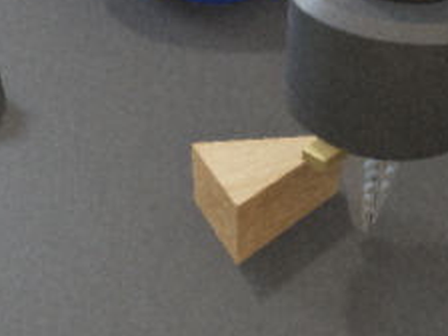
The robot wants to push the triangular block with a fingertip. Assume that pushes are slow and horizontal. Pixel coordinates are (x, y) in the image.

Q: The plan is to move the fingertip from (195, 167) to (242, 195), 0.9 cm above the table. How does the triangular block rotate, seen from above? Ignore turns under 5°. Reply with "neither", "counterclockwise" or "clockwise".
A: counterclockwise
